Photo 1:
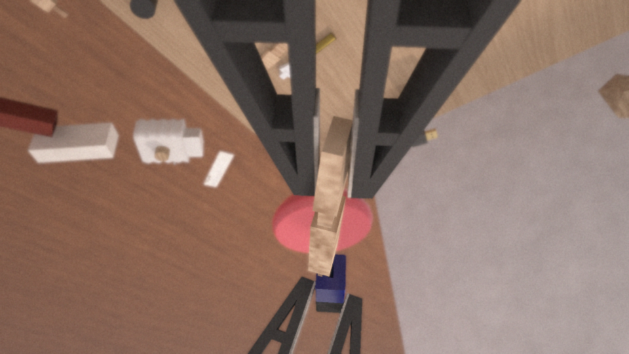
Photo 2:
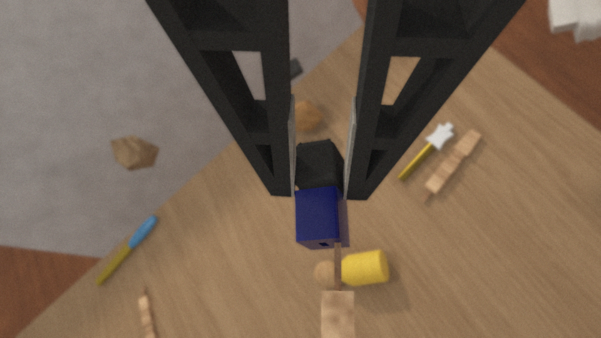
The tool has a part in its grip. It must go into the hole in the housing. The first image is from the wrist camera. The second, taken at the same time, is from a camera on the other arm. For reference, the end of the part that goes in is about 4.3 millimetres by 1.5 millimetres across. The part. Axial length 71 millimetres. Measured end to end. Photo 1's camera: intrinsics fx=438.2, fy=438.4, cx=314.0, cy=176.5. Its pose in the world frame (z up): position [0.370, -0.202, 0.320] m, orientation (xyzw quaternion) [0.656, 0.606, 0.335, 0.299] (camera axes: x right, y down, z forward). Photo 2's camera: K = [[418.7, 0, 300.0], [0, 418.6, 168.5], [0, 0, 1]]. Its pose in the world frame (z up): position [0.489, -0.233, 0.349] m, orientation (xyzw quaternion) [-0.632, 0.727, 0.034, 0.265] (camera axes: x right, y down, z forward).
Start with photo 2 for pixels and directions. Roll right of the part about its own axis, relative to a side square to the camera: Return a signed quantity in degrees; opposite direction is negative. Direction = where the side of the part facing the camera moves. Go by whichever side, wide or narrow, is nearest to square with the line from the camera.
-1.1
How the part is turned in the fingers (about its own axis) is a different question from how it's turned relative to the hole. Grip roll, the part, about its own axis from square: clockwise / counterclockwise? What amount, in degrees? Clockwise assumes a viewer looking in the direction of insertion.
11.6° clockwise
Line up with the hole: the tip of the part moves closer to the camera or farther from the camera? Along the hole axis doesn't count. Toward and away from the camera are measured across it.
Farther
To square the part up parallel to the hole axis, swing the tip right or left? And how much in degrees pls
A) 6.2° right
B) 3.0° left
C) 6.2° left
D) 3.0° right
B
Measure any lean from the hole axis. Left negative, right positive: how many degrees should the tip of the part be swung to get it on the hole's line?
-3.0°
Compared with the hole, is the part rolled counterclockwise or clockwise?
Clockwise
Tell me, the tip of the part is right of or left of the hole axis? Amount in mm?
3.1 mm right
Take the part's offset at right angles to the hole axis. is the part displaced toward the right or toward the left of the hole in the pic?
toward the right
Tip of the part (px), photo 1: (321, 270)
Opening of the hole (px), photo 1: (331, 271)
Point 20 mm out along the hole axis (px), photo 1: (332, 243)
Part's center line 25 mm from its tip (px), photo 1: (325, 237)
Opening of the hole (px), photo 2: (324, 244)
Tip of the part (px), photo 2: (337, 244)
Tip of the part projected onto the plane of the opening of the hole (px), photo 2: (337, 243)
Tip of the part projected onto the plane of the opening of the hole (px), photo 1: (321, 270)
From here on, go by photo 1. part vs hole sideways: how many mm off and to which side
3.2 mm, left
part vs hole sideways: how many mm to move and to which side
3.2 mm, right
